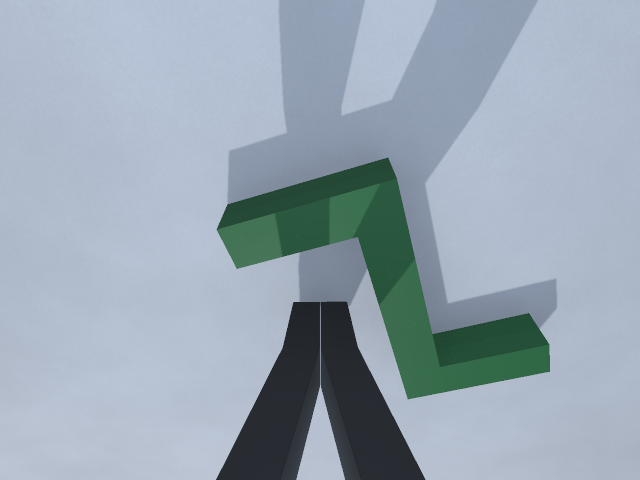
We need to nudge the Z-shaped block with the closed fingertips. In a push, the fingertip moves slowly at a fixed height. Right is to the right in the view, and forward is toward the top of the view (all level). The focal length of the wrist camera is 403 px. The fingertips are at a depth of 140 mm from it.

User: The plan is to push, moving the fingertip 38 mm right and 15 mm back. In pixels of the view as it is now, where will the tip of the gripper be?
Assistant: [424, 351]

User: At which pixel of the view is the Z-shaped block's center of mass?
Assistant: [399, 293]

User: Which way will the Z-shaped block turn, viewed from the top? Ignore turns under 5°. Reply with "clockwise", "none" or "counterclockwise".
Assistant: counterclockwise

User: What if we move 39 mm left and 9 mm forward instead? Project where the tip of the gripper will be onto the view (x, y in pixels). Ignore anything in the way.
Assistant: [203, 302]
